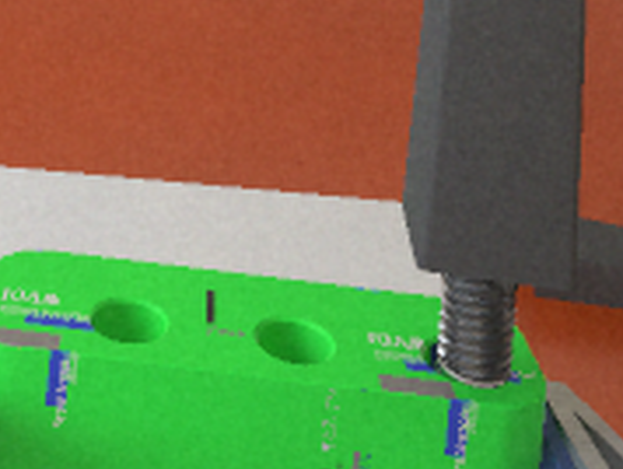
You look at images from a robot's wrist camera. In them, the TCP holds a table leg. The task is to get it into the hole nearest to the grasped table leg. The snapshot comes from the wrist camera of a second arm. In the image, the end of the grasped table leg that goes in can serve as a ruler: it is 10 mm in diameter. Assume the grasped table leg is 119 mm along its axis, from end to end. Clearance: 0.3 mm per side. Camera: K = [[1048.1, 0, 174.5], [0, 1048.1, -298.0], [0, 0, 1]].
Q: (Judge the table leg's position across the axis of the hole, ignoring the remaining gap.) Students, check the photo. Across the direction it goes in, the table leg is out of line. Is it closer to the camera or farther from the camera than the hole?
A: Closer
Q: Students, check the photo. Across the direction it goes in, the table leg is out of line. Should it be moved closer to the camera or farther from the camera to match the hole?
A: Farther
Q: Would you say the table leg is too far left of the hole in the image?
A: No
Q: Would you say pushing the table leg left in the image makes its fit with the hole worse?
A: No
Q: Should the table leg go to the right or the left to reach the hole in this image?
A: The left
